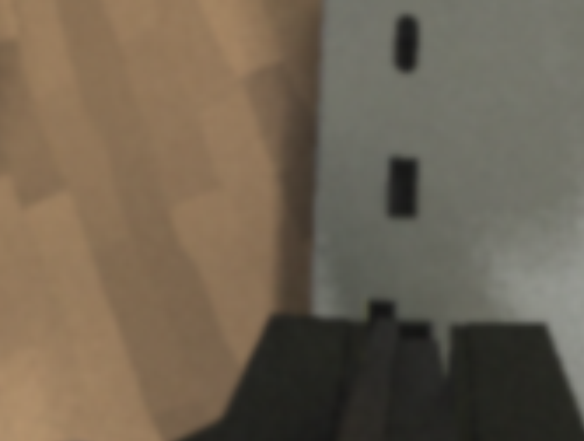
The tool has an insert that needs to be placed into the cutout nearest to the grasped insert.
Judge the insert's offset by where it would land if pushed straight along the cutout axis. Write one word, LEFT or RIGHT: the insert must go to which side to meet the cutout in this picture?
LEFT
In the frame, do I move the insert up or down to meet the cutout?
up
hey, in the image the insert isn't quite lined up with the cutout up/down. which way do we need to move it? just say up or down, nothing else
up
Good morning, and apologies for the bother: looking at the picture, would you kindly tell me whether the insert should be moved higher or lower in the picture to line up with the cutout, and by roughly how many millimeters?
Higher, by 1 mm
